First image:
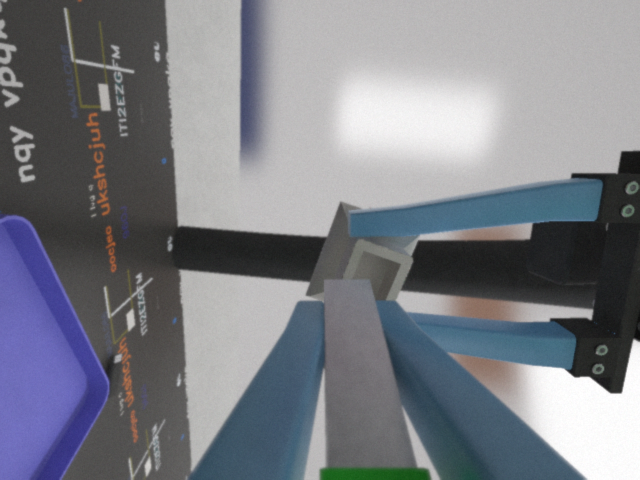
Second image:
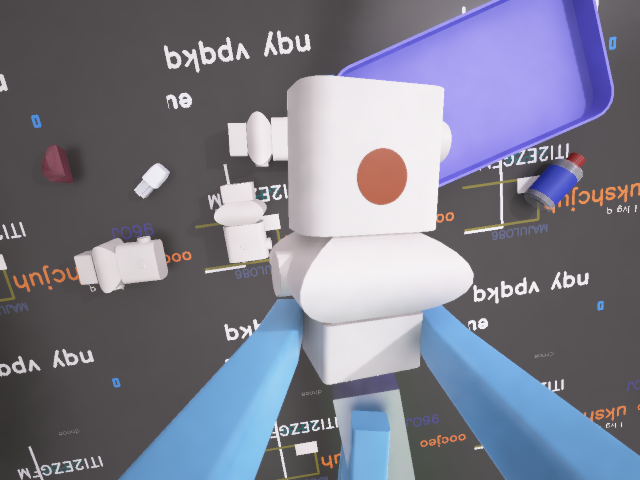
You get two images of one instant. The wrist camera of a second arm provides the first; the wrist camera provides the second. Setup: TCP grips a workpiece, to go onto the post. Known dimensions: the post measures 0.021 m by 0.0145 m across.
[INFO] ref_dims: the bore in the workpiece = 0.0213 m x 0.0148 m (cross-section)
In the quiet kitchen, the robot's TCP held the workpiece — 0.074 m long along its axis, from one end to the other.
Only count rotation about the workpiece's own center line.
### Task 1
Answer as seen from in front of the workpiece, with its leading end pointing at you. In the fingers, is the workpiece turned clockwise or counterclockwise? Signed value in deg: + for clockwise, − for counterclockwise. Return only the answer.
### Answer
20
